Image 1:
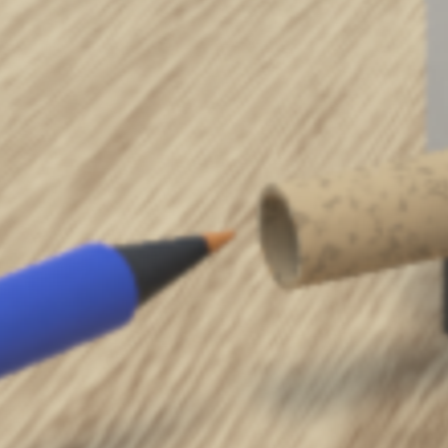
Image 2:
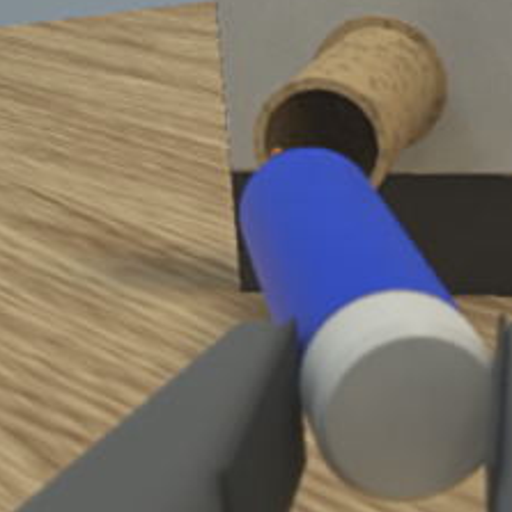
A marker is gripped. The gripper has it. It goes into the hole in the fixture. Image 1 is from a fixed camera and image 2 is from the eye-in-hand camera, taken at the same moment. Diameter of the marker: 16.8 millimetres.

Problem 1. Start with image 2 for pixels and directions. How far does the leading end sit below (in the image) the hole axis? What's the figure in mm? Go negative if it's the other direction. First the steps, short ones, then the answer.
Leading end at x=278, y=154, hole at x=321, y=145
Gap along the axis ≈ 7.7 mm
Pushed straight in, it lands at x=290, y=141
Its miss has a component of 3.5 px toward the top of the picture
Scale that way ≈ 6.56 px/mm
Offset = 3.5 / 6.56 = 0.5 mm
=> -0.5
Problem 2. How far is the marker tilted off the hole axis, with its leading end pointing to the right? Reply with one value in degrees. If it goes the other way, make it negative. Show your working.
Leading end at x=278, y=154
50 mm back along its center line: x=329, y=253
If it were straight, that would be at x=166, y=262
The difference has a component of 155.3 px to the right
At about 8.71 px/mm, that's 155.3 / 8.71 = 17.8 mm
Its rear end leans asin(17.8 / 50) = 21° that way, so its leading end points to the left
=> -21
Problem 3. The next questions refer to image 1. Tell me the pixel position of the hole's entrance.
x=279, y=237
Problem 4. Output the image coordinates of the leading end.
x=232, y=234
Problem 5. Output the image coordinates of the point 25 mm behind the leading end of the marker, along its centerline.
x=136, y=273
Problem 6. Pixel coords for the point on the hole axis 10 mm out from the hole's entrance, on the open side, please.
x=230, y=247
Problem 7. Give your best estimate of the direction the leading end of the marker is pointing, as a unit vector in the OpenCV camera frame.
[0.66, -0.23, 0.71]
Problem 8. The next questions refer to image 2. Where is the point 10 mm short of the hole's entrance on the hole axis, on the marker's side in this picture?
x=305, y=162
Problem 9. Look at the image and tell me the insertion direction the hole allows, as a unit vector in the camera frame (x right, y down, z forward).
[0.06, -0.34, 0.94]
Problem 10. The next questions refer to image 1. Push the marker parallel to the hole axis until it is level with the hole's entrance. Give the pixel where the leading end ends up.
x=268, y=227
